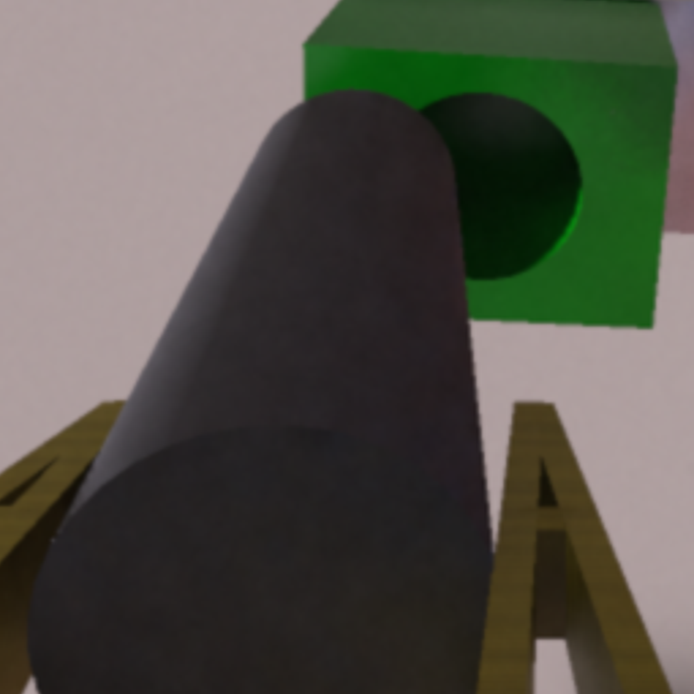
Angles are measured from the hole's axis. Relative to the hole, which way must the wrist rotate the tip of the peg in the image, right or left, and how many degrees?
Right, 5 degrees
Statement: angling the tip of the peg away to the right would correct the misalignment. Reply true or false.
true
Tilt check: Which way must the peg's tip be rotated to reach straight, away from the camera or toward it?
The tip must be rotated 8° toward the camera.
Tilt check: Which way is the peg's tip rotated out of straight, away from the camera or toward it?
The tip is rotated 8° away from the camera.
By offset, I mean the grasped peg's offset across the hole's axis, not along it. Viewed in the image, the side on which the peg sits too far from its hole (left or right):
Left
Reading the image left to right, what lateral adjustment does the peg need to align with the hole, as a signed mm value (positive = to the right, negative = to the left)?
+18.0 mm
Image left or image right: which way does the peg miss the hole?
Image left
